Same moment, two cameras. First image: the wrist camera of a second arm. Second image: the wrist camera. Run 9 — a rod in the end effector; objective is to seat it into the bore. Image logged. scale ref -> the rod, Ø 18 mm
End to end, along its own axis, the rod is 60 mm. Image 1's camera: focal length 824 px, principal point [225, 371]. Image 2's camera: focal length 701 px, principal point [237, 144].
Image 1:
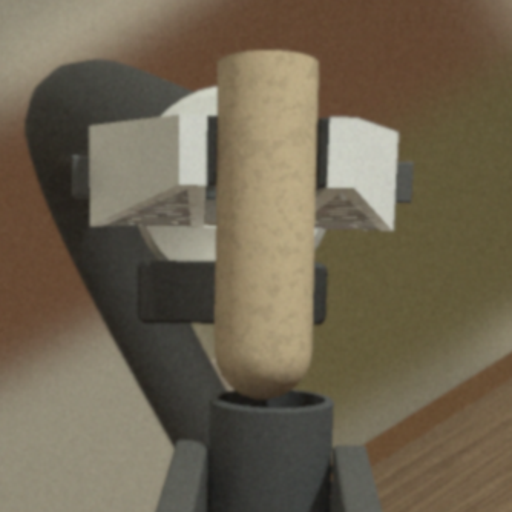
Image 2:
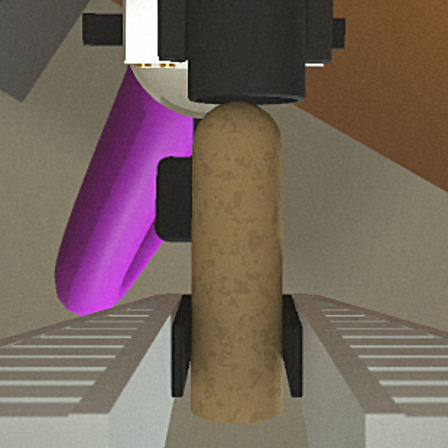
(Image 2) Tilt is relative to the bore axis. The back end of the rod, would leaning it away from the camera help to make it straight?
Yes
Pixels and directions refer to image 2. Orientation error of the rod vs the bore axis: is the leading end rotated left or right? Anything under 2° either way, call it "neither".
neither
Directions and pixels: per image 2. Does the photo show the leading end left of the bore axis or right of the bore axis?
Left
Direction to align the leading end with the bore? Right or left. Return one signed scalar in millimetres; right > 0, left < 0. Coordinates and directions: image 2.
1.8
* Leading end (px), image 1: [262, 397]
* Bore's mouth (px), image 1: [271, 398]
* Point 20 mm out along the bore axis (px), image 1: [273, 291]
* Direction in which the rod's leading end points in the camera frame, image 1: [-0.01, 0.99, 0.11]
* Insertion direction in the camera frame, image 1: [-0.01, 0.99, 0.14]
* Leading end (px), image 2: [237, 102]
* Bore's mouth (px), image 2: [246, 100]
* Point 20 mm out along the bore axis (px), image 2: [246, 201]
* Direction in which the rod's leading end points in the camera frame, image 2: [0.00, -1.00, 0.06]
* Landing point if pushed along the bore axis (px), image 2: [237, 101]
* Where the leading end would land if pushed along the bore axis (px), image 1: [262, 399]
